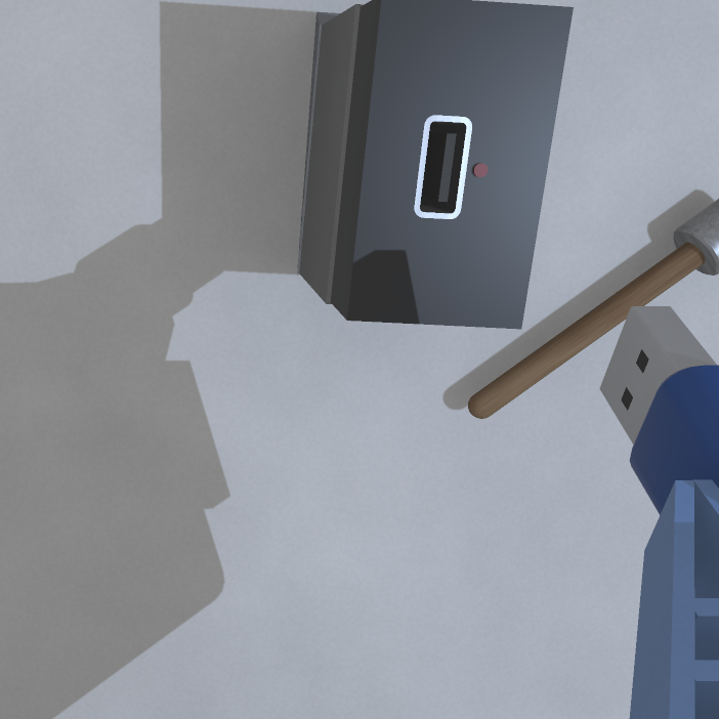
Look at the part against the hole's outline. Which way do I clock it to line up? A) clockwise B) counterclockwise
A
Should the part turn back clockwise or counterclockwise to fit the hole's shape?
clockwise
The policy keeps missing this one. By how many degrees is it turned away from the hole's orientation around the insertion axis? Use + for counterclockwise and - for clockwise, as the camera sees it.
3.7°
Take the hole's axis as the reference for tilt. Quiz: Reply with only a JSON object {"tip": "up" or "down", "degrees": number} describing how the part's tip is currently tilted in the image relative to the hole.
{"tip": "up", "degrees": 21.6}
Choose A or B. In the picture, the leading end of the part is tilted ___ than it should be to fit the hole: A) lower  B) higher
B
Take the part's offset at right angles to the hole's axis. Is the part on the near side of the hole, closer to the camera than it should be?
No
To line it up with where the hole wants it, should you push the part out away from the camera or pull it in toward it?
Pull in
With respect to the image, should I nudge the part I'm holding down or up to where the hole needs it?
up
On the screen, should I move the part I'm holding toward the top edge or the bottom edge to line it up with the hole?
top
